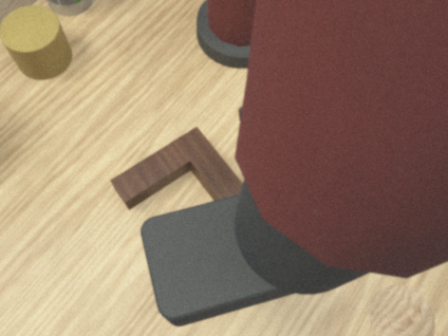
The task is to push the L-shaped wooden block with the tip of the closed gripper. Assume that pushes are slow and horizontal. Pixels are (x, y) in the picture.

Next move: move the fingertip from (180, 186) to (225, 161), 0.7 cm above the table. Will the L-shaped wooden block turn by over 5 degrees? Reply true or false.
false

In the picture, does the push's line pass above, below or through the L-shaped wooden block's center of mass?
Through it

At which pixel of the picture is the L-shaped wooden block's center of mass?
(192, 178)

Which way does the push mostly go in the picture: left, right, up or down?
right
